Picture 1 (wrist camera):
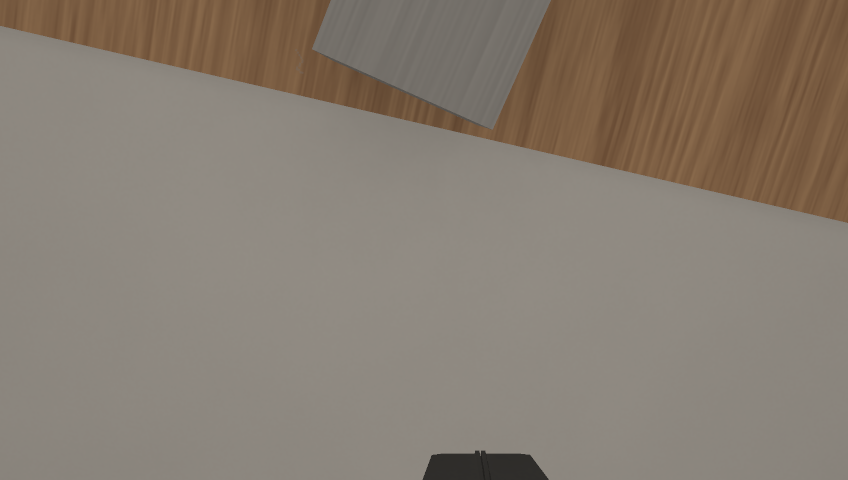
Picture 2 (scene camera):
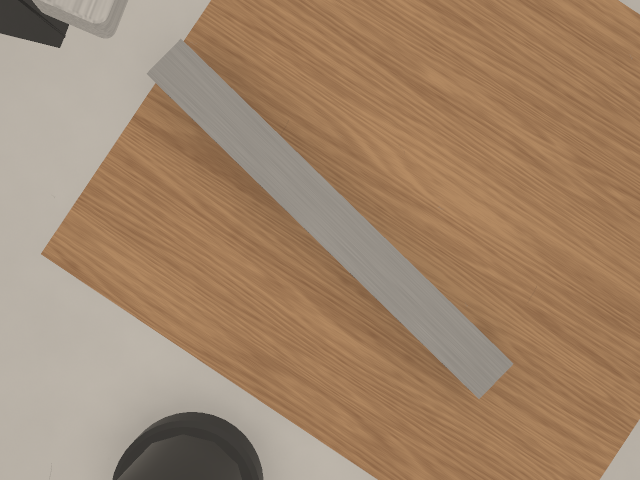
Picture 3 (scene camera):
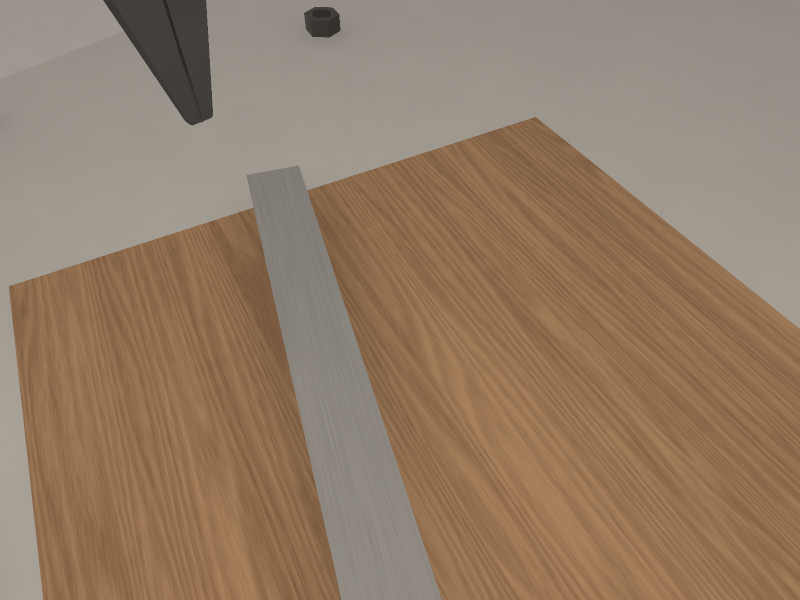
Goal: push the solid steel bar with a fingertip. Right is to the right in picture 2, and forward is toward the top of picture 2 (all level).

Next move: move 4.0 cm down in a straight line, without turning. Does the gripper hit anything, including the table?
Yes
